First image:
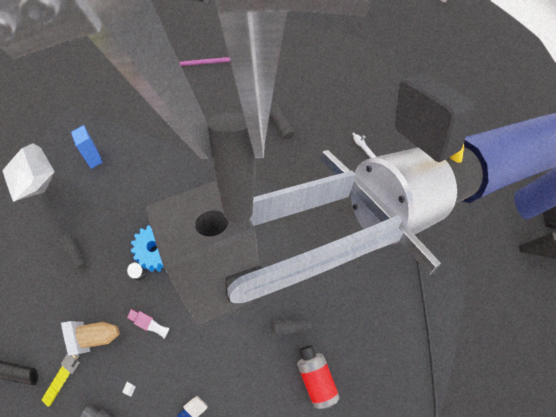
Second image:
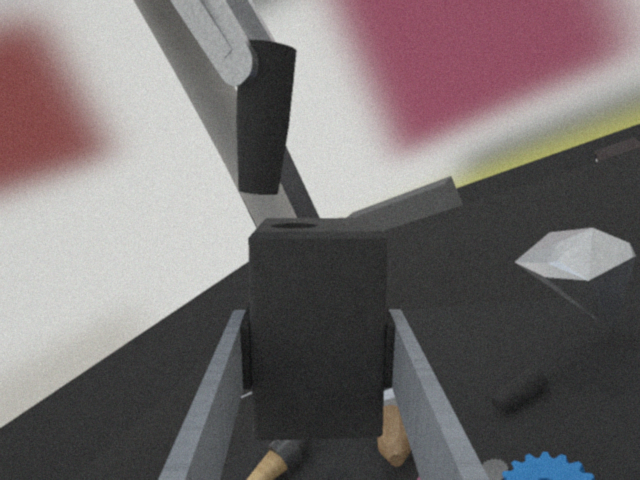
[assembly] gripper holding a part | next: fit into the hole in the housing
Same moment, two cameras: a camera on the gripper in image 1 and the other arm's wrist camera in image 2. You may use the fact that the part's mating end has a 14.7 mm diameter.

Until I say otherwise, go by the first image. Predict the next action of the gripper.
Swing the part's back end 3 degrees left and 6 degrees toward the camera, pivoting on its tip. Move the part 11.7 mm left and 7.3 mm away from the camera. Then guide it straight in.
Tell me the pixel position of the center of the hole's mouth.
(211, 223)
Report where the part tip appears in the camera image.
(238, 213)
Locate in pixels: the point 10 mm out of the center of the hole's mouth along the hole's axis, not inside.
(207, 207)
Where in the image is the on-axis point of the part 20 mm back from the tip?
(234, 170)
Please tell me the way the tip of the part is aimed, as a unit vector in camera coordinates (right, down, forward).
[-0.02, 0.77, 0.63]
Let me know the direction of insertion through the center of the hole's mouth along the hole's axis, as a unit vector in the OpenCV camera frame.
[0.00, 0.69, 0.72]
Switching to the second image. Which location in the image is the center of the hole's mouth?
(293, 225)
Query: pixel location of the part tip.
(258, 192)
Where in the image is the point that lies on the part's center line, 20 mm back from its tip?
(263, 120)
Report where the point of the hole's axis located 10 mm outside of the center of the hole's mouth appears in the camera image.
(293, 193)
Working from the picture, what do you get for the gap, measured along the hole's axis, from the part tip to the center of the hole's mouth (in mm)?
10.9
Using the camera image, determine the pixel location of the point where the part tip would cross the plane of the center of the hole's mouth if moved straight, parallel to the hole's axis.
(259, 229)
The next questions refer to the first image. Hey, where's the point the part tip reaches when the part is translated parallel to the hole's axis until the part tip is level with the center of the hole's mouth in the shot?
(240, 230)
